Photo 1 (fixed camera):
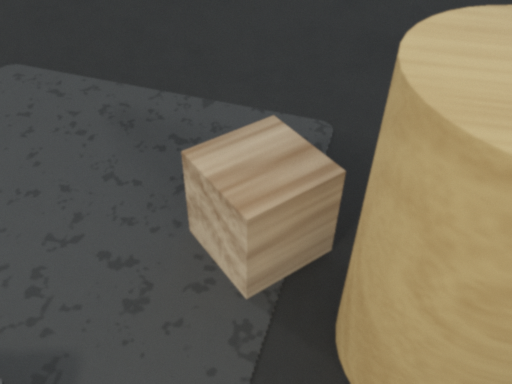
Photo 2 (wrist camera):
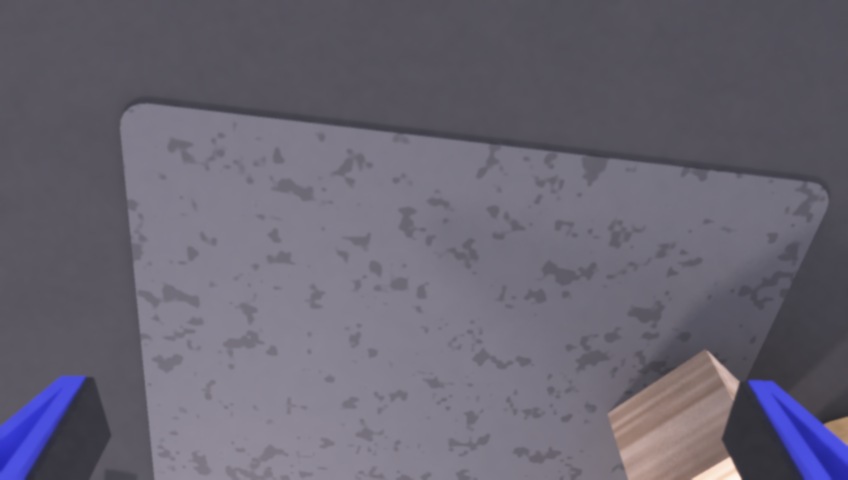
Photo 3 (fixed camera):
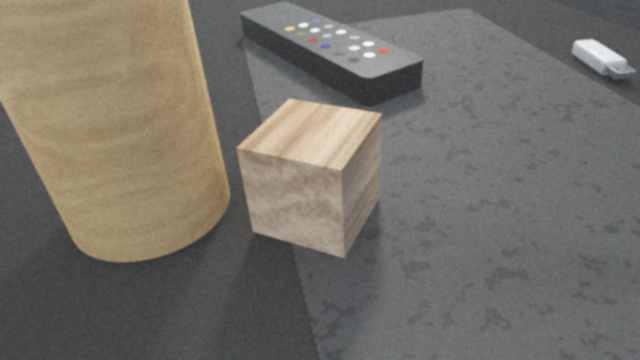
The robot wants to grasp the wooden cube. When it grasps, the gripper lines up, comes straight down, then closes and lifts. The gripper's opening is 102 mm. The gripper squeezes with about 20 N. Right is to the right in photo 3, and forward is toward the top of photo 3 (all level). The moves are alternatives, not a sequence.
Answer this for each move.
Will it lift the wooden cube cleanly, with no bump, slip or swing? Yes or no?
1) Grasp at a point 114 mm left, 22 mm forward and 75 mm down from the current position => No
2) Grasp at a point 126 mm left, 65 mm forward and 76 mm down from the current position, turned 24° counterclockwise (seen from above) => Yes
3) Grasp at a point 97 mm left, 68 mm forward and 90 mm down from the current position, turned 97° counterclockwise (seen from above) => No
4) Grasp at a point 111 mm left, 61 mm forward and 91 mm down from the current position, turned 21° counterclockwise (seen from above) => Yes
